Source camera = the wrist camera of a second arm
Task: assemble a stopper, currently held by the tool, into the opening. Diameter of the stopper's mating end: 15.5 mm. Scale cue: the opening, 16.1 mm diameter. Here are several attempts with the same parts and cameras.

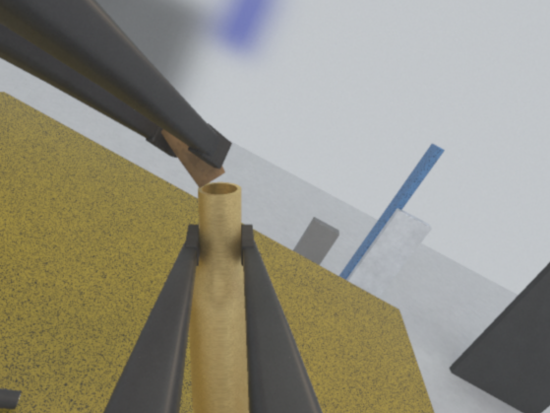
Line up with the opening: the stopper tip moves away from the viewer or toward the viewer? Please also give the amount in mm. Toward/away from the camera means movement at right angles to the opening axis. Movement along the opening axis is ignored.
3 mm away
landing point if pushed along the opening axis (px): (212, 190)
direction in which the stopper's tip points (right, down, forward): [0.51, 0.85, 0.10]

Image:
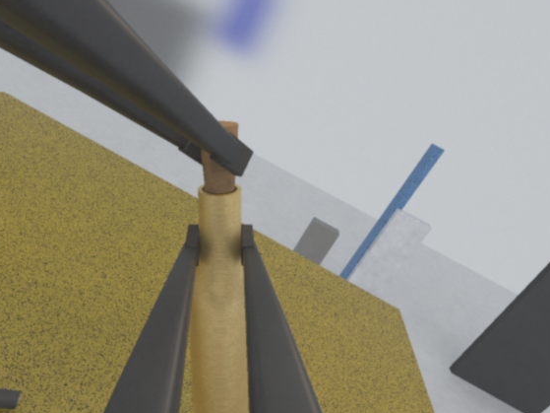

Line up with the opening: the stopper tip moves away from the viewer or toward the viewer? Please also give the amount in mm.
0 mm
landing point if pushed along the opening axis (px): (219, 188)
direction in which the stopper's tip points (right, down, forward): [0.00, 0.94, 0.34]
